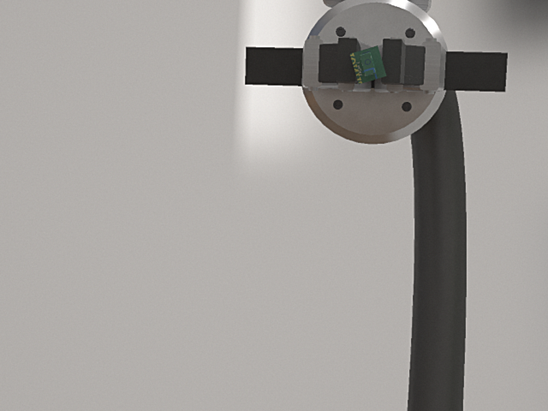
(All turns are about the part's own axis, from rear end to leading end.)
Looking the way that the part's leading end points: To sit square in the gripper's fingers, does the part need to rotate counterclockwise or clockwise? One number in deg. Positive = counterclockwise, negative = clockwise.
18
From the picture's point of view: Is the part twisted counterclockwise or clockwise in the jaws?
Counterclockwise
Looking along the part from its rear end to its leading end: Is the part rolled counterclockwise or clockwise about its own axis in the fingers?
Clockwise
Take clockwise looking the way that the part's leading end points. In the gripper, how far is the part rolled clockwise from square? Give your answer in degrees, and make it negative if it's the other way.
18
